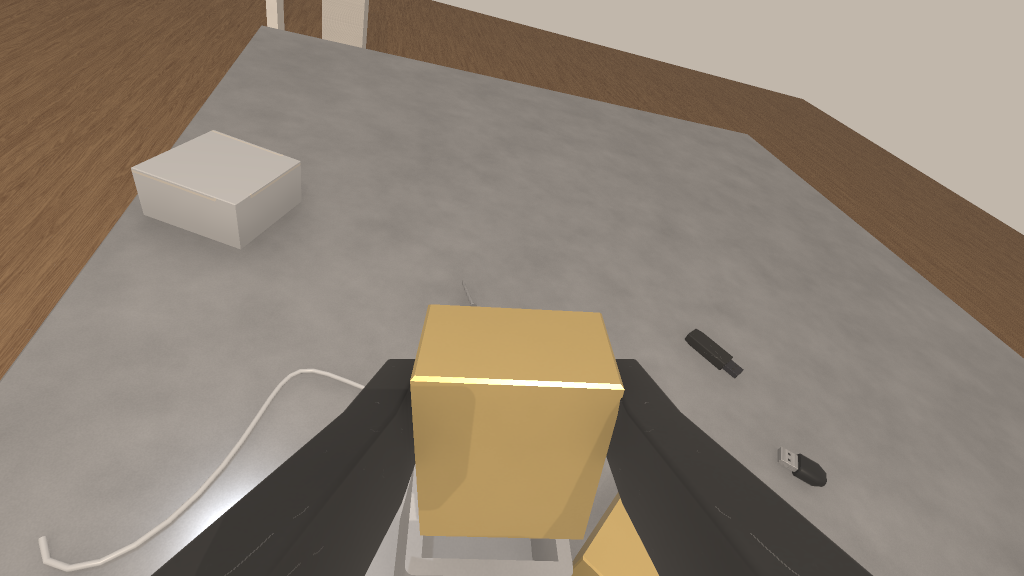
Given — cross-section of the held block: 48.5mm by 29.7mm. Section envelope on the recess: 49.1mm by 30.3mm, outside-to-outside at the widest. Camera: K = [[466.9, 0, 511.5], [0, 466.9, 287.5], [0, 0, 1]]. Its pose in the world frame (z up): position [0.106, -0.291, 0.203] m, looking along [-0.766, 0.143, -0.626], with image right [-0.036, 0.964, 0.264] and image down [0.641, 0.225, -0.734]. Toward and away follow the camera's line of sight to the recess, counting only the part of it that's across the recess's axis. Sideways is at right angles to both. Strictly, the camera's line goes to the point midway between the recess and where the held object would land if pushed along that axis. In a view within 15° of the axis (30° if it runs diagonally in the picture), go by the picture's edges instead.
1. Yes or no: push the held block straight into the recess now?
No. Swing the held block's top 14° right and 2° toward the camera, pivoting on its lower end. Roll it 4° counterclockwise, as seen from its top. Move the held block 6 mm away from the camera. Then slide it straight in.

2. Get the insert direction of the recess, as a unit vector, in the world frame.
[0.00, 0.00, -1.00]

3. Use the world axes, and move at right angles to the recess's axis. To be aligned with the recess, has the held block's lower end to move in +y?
Yes

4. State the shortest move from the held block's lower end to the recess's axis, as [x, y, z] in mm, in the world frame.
[-5.6, 2.7, 0.0]

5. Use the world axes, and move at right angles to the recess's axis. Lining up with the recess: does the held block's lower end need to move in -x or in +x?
-x
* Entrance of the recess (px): x=490, y=515
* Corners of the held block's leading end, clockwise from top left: x=435, y=455, x=568, y=459, x=579, y=538, x=423, y=534
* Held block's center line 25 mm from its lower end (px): x=507, y=442
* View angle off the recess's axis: 27°
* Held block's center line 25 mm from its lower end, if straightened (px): x=523, y=454
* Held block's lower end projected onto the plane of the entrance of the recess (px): x=482, y=529
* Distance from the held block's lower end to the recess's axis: 6 mm
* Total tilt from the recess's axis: 14°
